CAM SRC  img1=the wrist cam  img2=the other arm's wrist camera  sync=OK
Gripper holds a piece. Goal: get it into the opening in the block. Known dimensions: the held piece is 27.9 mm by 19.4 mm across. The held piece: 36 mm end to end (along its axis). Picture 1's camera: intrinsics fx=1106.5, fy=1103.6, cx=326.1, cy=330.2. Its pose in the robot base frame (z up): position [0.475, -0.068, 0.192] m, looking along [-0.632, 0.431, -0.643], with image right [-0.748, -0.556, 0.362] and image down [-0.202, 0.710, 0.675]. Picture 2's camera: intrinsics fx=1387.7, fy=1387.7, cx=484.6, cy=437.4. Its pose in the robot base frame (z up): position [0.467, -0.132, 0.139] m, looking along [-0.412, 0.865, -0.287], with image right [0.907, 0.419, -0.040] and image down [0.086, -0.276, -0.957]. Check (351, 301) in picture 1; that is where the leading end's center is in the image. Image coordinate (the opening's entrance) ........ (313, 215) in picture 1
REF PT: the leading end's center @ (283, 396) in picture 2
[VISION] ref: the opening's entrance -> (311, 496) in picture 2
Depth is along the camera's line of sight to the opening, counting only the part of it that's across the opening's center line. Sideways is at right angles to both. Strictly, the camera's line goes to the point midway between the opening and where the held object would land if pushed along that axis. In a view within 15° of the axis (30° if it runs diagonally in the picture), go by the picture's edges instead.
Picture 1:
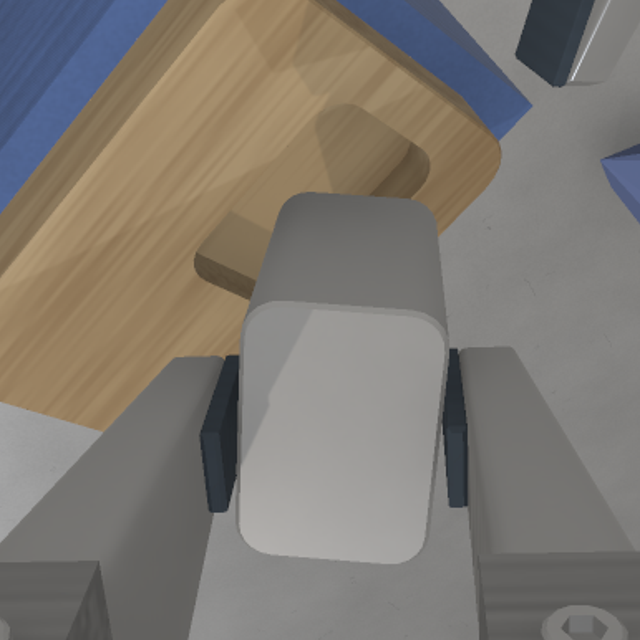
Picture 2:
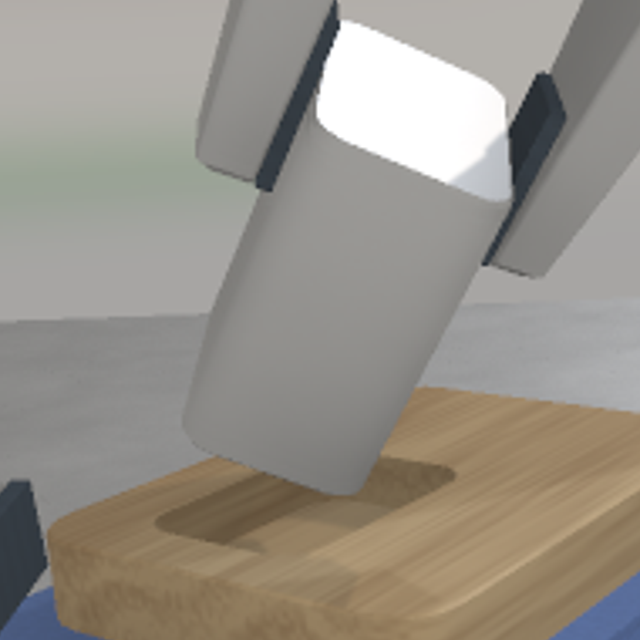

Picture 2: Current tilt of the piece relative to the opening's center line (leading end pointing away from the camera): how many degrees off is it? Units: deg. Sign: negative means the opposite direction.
24

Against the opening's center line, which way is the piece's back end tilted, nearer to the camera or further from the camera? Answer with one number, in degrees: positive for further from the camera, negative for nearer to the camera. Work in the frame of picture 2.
-24

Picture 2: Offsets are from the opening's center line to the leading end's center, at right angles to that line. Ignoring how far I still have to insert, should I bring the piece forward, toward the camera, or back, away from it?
I should bring it forward.

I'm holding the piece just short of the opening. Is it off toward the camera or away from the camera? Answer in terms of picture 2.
It's off away from the camera.

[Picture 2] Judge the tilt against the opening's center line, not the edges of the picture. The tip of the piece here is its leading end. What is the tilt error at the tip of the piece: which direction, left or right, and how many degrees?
Left, 24°

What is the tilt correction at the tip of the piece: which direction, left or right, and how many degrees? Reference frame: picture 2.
Right, 24°

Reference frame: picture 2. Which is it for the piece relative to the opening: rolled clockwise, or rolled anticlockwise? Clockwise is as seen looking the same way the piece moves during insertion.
anticlockwise

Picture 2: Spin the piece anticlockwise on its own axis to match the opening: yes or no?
no

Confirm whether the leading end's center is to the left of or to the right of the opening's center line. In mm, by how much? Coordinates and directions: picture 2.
left, 2.0 mm

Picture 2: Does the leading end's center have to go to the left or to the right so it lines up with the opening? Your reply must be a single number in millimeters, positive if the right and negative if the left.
2.0

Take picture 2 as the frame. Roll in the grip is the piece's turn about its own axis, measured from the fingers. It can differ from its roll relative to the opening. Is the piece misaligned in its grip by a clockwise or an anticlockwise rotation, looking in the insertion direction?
Clockwise

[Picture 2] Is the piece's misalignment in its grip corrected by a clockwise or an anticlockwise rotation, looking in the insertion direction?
Anticlockwise

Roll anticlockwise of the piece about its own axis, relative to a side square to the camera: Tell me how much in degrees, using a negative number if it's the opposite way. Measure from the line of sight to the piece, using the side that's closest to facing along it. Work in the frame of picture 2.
8

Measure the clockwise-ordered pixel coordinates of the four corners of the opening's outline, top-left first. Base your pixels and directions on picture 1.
(336, 90), (444, 163), (294, 320), (178, 269)

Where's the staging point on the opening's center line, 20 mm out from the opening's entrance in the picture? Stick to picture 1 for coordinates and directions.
(376, 322)

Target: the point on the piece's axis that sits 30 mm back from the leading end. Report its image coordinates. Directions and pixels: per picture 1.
(340, 413)

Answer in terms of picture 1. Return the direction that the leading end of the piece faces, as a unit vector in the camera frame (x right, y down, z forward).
[0.06, -0.40, 0.92]

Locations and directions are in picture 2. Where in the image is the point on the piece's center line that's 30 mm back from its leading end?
(393, 159)

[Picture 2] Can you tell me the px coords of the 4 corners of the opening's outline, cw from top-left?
(133, 525), (322, 446), (473, 470), (296, 561)

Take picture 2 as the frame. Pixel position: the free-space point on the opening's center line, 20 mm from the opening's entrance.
(295, 306)

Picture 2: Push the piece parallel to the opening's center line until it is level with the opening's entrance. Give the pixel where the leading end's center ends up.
(290, 477)

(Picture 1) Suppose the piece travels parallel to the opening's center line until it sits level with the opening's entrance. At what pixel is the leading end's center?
(325, 255)
